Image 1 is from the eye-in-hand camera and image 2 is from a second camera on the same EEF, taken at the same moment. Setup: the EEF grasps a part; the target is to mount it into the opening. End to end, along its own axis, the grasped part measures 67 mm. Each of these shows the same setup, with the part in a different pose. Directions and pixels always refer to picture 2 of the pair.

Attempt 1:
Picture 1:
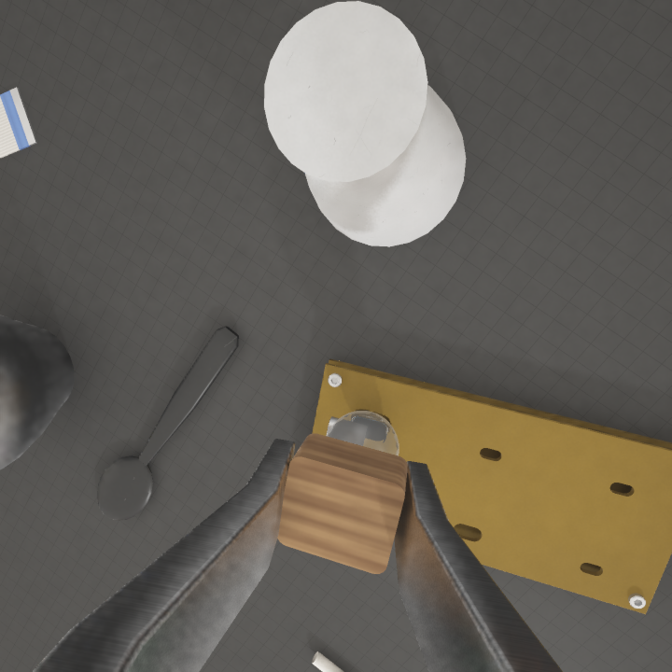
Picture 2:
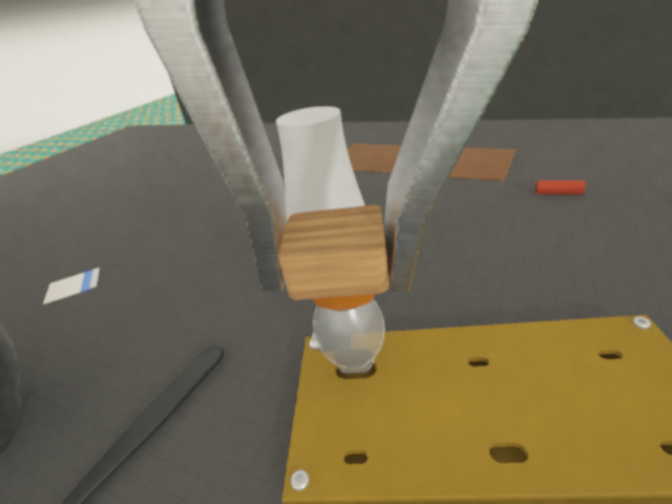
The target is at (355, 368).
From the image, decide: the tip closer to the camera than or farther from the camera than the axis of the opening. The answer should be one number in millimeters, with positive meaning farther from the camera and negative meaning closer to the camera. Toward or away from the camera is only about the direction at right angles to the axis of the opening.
0.0
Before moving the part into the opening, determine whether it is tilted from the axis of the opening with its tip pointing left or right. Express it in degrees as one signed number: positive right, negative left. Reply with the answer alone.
0
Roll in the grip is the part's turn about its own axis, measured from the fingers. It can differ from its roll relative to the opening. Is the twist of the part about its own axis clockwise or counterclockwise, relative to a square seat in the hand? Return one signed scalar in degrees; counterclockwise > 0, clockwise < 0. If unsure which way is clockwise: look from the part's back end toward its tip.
-3
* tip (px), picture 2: (355, 366)
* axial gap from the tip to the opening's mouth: 1.4 mm

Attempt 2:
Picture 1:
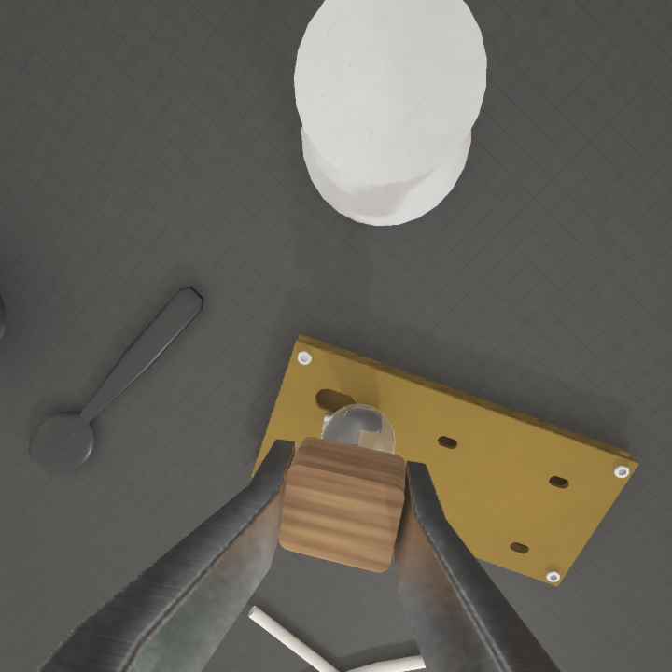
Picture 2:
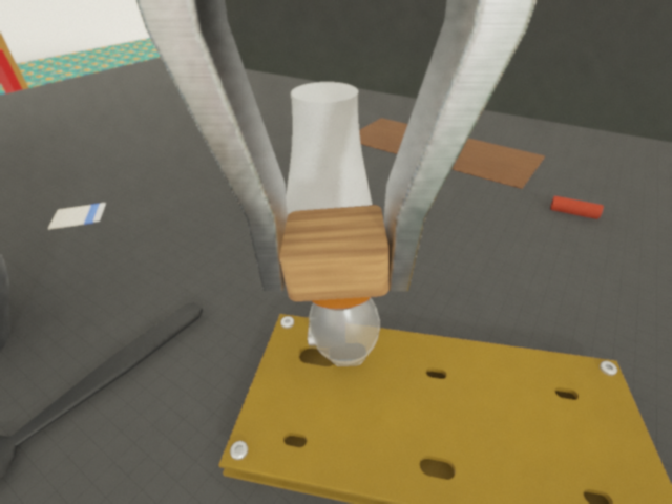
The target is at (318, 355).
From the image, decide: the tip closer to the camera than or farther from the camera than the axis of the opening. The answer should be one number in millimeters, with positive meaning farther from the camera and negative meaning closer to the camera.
-3.3
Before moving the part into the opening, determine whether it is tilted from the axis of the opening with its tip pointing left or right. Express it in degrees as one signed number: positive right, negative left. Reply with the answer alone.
4
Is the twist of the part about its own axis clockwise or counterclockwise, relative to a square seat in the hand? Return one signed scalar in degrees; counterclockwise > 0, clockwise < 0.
0
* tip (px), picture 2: (348, 359)
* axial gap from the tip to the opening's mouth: 0.6 mm

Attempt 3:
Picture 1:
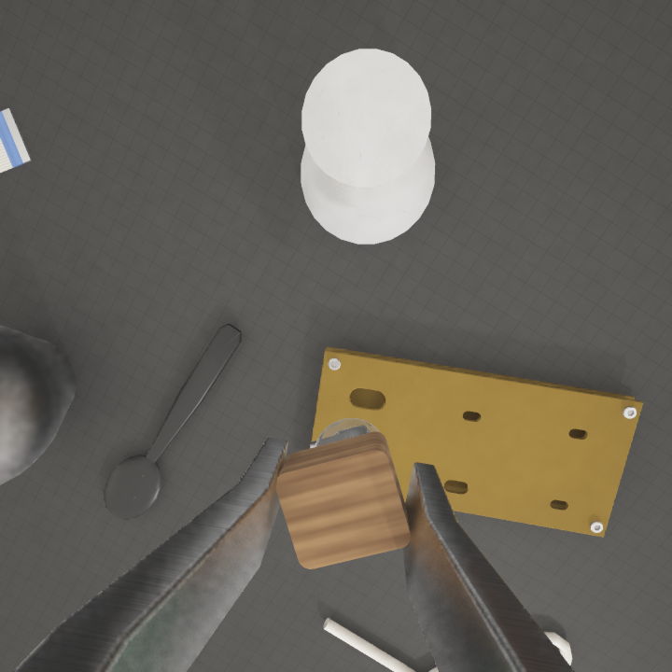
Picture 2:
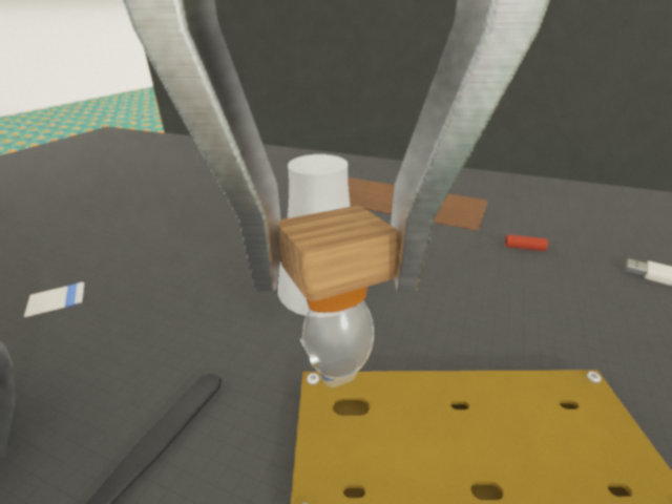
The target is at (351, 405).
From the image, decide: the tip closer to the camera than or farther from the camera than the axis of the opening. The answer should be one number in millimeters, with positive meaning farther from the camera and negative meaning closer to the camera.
-7.5
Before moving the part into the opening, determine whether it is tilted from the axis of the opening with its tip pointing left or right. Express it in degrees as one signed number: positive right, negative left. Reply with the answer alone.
1
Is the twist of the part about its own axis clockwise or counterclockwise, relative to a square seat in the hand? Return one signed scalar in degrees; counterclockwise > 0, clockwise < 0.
25
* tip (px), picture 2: (339, 378)
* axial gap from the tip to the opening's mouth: 27.6 mm

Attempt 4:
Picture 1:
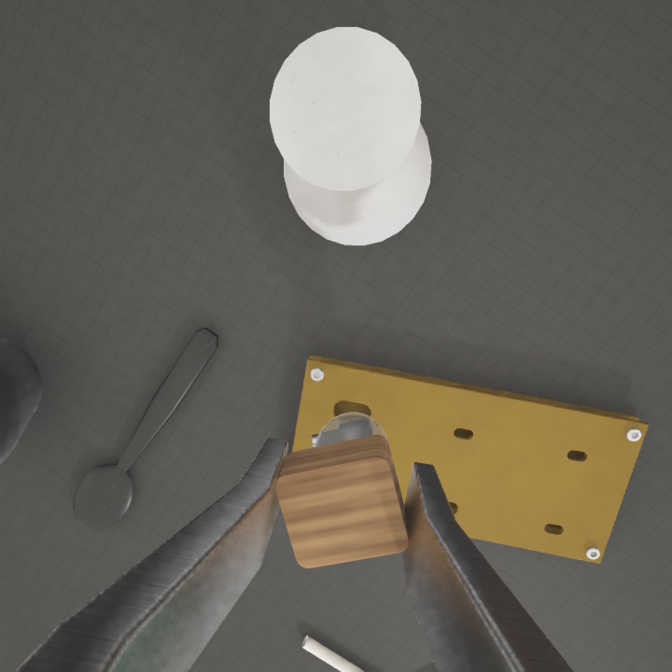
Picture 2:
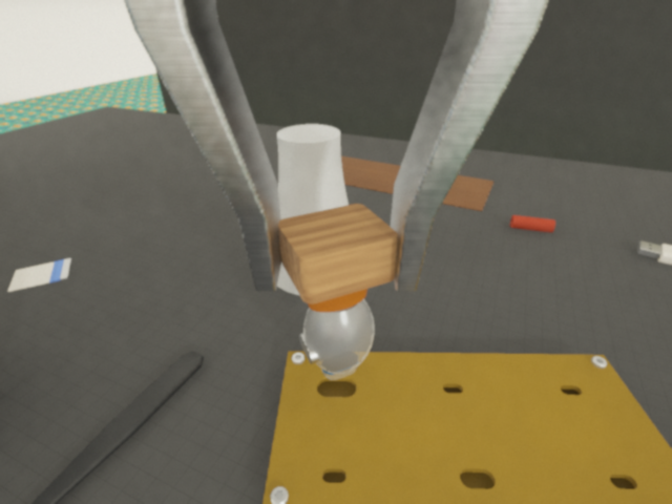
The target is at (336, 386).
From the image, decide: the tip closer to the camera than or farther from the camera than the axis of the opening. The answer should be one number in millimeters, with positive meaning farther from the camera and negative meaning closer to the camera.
-1.2
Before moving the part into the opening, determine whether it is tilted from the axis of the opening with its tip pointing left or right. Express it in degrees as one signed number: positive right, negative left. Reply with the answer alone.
1
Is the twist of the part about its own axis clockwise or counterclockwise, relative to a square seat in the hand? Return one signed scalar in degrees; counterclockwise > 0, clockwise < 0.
23
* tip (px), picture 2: (340, 371)
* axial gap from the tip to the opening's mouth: 11.5 mm
